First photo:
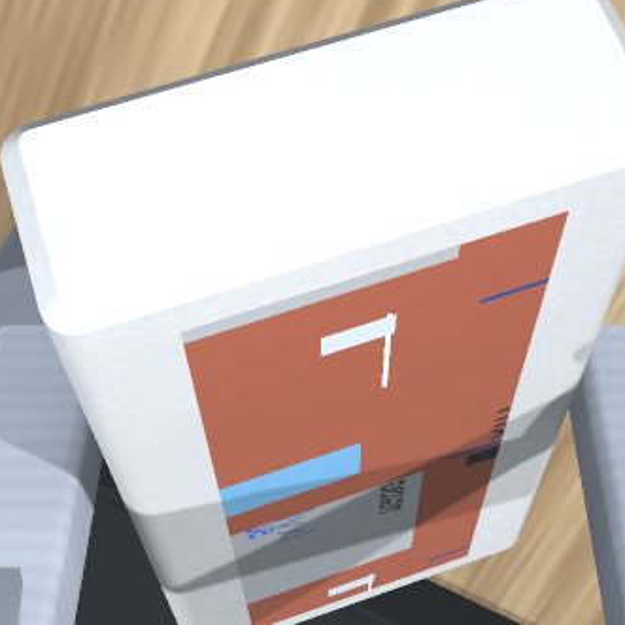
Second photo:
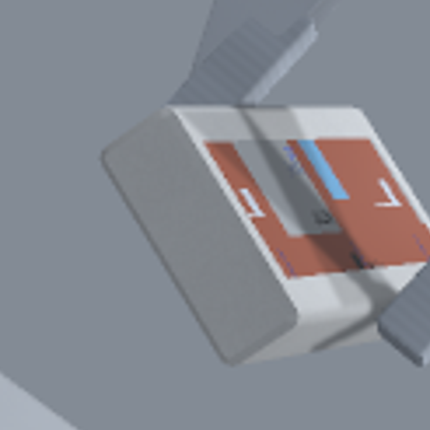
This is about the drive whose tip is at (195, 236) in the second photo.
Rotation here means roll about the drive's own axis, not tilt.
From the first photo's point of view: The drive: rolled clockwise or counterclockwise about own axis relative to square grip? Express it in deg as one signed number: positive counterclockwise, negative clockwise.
19
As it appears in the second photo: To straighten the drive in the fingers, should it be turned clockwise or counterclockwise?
Counterclockwise
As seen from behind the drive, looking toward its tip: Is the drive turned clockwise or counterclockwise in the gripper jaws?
Counterclockwise
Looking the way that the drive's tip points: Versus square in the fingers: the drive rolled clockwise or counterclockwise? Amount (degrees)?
19° counterclockwise
